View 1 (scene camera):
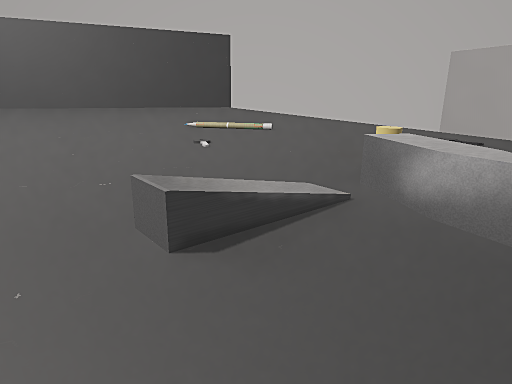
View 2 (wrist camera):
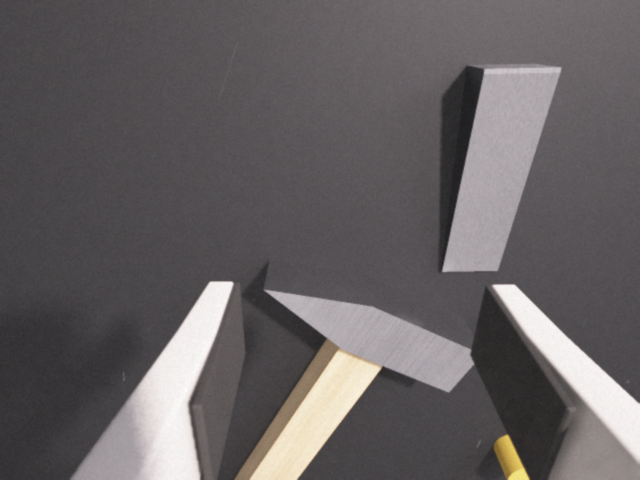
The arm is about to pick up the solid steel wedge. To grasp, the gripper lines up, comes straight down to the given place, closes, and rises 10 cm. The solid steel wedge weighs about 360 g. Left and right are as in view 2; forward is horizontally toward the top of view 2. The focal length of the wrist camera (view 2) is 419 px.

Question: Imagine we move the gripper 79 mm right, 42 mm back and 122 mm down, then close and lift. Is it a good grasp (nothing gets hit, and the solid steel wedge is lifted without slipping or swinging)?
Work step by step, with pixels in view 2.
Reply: Open fingertips: (436, 241) and (533, 242)
Their height above the table: 14 mm
Way in: clear.
Between the pads: nothing. They close 4 mm short of it.
Answer: No.

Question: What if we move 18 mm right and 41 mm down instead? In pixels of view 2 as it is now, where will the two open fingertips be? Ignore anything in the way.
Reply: (324, 236) and (490, 238)
